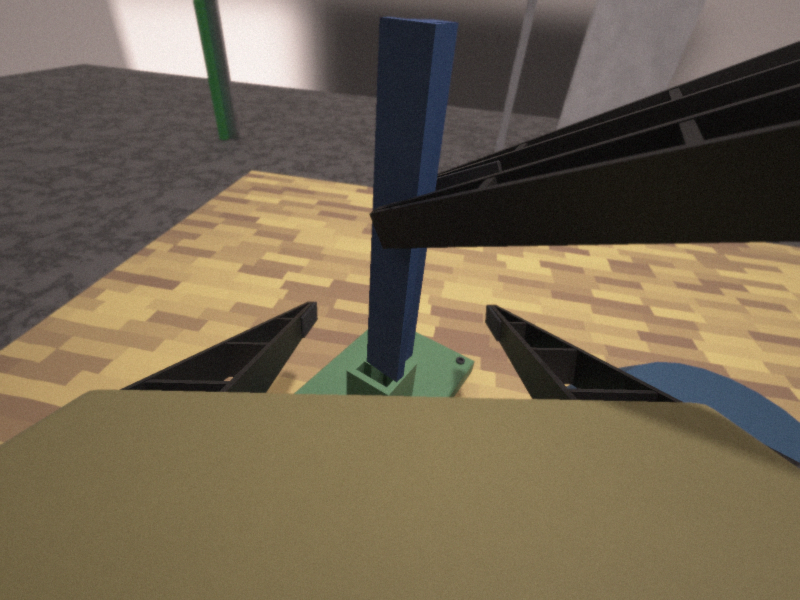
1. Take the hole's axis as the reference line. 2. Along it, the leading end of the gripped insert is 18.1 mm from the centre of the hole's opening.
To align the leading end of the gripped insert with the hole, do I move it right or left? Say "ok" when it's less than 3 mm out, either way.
Left

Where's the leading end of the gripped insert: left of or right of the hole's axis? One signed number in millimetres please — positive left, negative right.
-4

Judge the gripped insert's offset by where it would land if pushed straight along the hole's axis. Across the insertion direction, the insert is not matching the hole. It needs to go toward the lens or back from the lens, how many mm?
Back from the lens, 14 mm.

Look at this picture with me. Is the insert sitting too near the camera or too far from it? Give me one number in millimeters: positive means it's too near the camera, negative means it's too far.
+14 mm

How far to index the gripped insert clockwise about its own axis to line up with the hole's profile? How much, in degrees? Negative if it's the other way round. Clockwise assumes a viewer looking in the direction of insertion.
-6

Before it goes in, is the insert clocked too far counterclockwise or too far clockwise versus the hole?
clockwise
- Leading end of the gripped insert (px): (393, 361)
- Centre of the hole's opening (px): (382, 366)
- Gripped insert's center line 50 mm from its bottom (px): (409, 208)
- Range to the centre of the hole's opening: 14.4 cm
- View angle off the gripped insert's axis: 43 deg
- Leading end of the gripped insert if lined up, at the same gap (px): (385, 329)
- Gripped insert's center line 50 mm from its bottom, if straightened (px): (409, 208)
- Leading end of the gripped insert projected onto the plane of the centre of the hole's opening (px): (390, 398)
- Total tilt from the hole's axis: 0 deg
